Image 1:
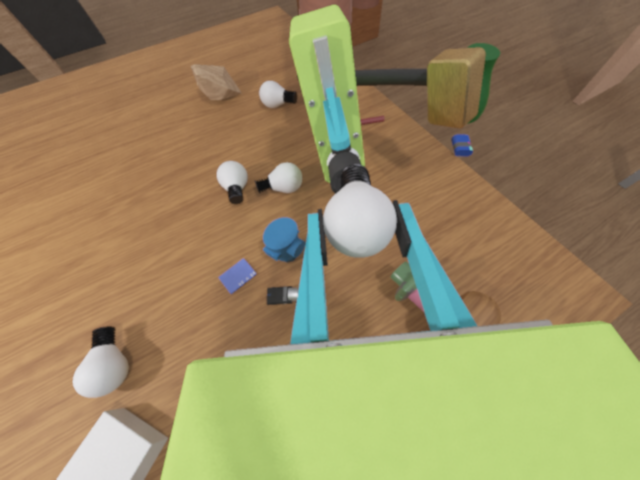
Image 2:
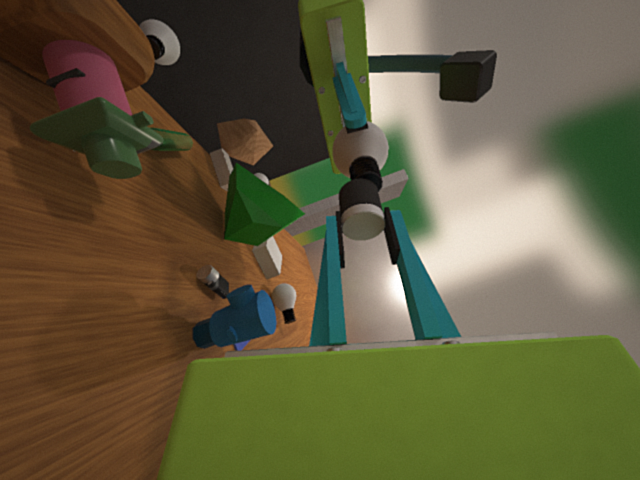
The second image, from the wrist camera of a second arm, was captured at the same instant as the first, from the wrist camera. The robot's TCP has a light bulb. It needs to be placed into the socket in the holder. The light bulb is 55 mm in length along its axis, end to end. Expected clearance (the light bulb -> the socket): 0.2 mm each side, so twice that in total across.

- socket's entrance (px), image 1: (348, 183)
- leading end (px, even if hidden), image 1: (354, 175)
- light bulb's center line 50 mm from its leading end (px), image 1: (360, 240)
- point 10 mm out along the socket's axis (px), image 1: (350, 193)
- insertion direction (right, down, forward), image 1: [-0.06, -0.75, 0.65]
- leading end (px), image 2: (367, 186)
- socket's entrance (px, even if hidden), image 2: (358, 194)
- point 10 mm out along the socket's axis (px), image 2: (356, 182)
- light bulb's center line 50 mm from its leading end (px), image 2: (357, 142)
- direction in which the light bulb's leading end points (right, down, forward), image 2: [0.01, 0.73, -0.68]
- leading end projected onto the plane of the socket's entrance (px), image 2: (367, 187)
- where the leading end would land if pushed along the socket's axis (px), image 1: (354, 174)

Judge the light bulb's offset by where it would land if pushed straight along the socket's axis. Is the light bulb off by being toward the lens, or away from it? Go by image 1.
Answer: Toward the lens, 4.7 mm.

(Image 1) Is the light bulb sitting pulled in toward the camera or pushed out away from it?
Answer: Pulled in toward the camera, 4.7 mm.

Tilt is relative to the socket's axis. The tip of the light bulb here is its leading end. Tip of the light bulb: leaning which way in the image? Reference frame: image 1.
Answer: Right

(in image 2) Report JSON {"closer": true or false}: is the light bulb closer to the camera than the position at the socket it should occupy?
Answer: {"closer": true}

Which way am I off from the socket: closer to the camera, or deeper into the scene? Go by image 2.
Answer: Closer to the camera.
